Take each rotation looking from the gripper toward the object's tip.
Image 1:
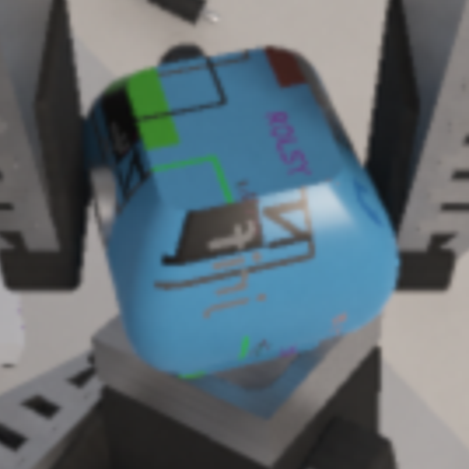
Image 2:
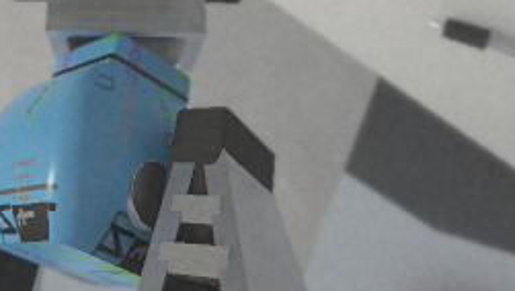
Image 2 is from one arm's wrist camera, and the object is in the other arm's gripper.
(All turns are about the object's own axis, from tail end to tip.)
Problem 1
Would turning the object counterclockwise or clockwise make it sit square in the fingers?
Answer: Clockwise
